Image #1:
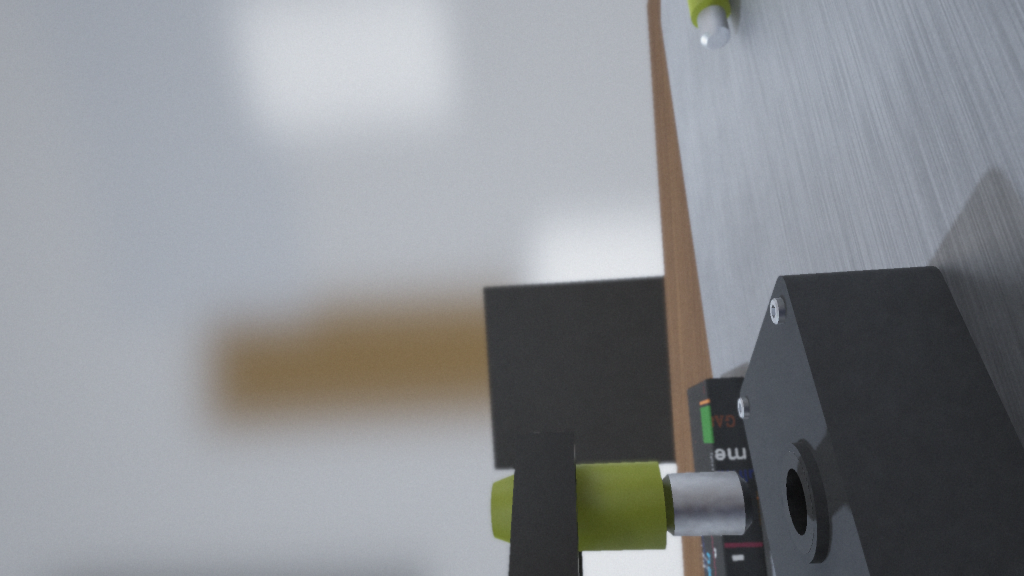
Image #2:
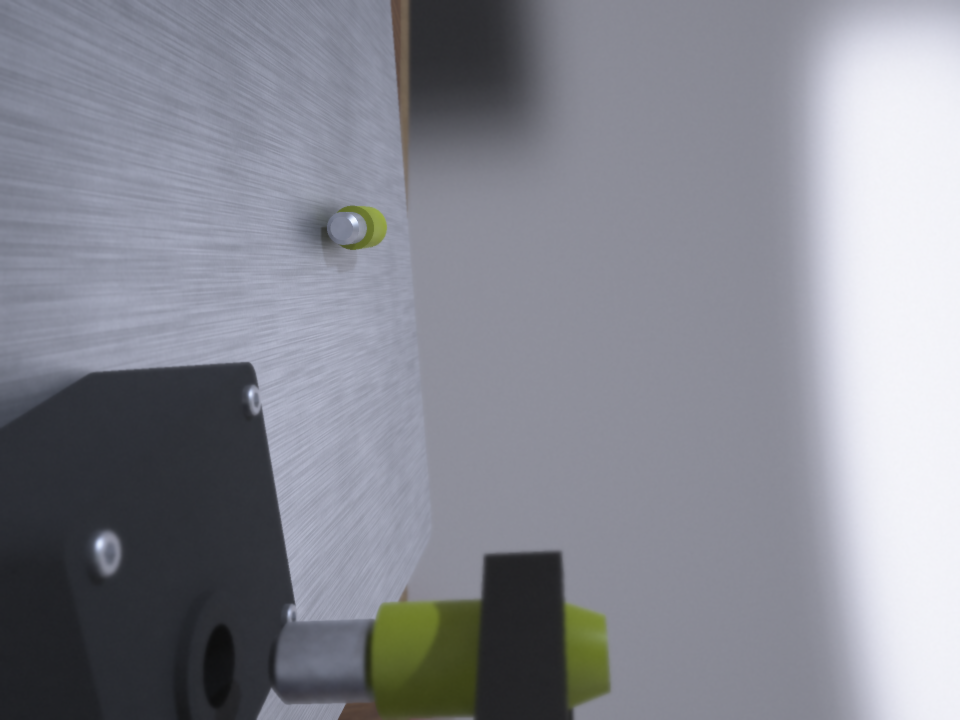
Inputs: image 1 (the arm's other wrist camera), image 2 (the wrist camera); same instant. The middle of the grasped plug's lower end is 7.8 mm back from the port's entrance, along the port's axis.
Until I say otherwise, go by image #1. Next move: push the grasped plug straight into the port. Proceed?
Yes. It's lined up and straight, so guide it straight in.
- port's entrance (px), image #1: (796, 501)
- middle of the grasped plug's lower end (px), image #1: (747, 502)
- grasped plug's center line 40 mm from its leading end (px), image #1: (506, 509)
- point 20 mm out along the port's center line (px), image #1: (672, 505)
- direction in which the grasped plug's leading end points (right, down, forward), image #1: [0.99, -0.06, -0.10]
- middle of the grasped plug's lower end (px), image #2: (277, 662)
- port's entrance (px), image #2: (219, 665)
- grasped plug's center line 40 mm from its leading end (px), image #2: (590, 653)
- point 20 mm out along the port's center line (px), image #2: (370, 661)
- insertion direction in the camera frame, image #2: [-0.99, 0.06, 0.10]
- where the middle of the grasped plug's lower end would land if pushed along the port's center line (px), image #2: (219, 664)
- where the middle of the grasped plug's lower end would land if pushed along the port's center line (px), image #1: (796, 500)
